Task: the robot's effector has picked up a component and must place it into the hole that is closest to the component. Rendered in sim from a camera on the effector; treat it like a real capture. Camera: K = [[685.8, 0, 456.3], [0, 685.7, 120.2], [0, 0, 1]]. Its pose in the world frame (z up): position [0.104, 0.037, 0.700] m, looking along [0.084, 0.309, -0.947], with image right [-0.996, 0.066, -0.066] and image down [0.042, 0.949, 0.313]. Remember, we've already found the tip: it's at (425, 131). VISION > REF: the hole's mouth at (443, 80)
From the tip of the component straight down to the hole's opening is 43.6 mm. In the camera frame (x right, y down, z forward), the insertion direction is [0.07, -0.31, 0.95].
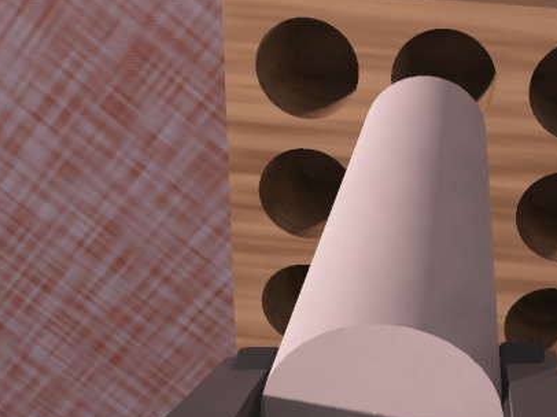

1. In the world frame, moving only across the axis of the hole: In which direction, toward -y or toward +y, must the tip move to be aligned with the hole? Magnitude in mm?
-y, 0.6 mm
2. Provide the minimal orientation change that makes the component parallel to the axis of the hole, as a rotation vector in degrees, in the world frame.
[4, 3, 0]
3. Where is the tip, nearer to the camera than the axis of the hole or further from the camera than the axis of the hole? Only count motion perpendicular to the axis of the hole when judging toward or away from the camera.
further
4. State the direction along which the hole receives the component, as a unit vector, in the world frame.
[0.00, 0.00, -1.00]
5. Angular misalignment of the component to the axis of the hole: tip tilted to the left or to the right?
left
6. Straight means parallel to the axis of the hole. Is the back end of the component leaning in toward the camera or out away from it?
away
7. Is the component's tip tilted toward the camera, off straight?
Yes.
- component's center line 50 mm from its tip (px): (408, 248)
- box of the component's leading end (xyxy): [372, 80, 479, 180]
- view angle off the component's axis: 23 degrees
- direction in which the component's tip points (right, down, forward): [0.02, -0.37, 0.93]
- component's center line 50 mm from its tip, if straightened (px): (392, 231)
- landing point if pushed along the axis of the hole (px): (442, 83)
